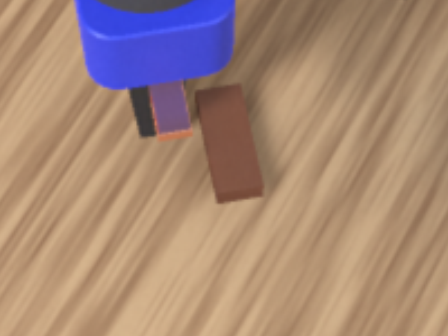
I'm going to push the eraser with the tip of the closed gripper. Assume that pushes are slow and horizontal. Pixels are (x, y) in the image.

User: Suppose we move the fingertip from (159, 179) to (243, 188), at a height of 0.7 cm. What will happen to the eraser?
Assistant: It slides, and turns counterclockwise by about 35° (seen from above).
